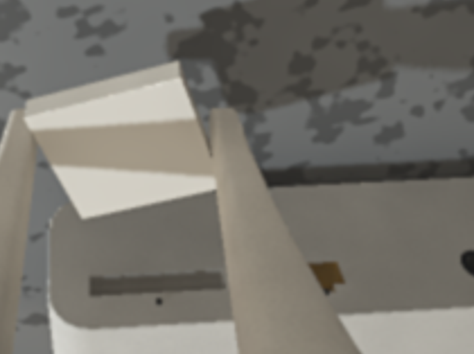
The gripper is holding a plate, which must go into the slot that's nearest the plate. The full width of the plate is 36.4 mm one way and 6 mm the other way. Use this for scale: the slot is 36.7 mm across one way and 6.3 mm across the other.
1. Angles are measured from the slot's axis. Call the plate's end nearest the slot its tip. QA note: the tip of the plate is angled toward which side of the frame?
Right

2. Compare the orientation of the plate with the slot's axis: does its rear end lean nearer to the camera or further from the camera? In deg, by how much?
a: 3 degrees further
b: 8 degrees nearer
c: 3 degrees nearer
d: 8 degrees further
c

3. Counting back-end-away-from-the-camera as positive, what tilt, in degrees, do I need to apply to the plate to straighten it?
3 degrees

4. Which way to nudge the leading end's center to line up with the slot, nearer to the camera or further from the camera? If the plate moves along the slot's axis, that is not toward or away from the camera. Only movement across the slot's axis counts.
nearer

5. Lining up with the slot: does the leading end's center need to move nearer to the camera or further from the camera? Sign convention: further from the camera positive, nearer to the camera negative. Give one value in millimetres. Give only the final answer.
-4

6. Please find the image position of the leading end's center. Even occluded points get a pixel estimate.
[150, 194]

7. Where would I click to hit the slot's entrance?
[156, 282]

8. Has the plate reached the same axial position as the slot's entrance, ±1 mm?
no

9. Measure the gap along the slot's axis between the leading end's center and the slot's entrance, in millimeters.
30 mm

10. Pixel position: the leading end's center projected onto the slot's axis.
[159, 206]
